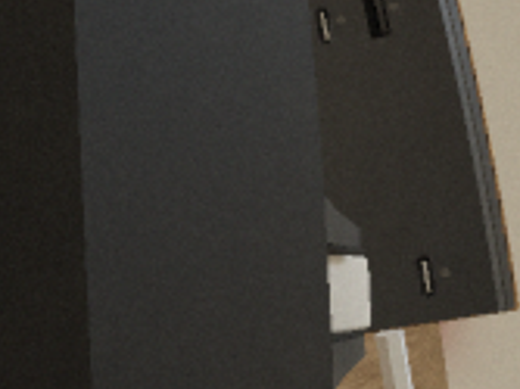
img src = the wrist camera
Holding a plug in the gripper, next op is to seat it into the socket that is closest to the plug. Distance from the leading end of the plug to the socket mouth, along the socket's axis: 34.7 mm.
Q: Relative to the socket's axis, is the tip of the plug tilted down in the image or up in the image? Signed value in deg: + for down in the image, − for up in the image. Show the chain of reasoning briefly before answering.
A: Tip at [365, 292]
20 mm back along its center line: [337, 293]
If it were straight, that would be at [337, 293]
The difference has a component of 0.0 px up in the image
At about 6.13 px/mm, that's 0.0 / 6.13 = 0.0 mm
Its rear end leans asin(0.0 / 20) = 0° that way
Final answer: 0
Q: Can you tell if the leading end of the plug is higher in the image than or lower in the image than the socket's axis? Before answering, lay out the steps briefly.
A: Tip at [365, 292], socket at [425, 276]
Gap along the axis ≈ 34.7 mm
Pushed straight in, it lands at [401, 290]
Its miss has a component of 14.6 px down in the image
Scale that way ≈ 4.62 px/mm
Offset = 14.6 / 4.62 = 3.2 mm
Final answer: Lower
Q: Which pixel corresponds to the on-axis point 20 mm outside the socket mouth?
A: [409, 275]
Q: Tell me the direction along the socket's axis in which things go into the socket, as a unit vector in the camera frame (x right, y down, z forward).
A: [0.48, 0.00, 0.88]
